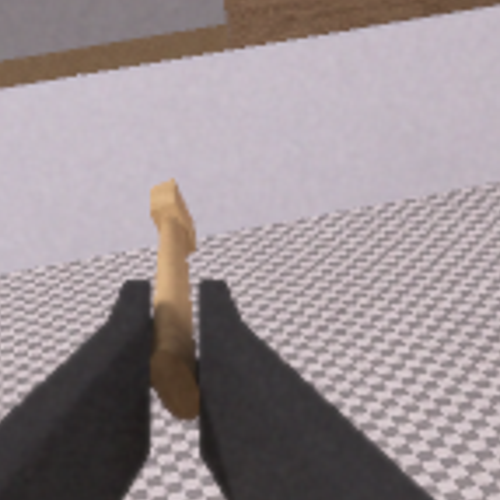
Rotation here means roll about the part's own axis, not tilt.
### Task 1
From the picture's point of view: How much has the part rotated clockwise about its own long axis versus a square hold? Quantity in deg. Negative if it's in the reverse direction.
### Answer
-23
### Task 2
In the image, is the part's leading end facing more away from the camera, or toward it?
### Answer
Away
